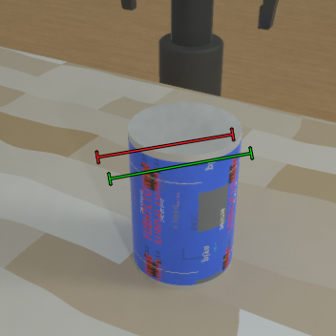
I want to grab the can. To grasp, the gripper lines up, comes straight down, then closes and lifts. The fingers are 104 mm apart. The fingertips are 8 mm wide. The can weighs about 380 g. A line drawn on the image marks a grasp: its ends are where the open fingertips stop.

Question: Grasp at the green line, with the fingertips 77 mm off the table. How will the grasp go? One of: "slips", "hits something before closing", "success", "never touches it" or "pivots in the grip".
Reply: success
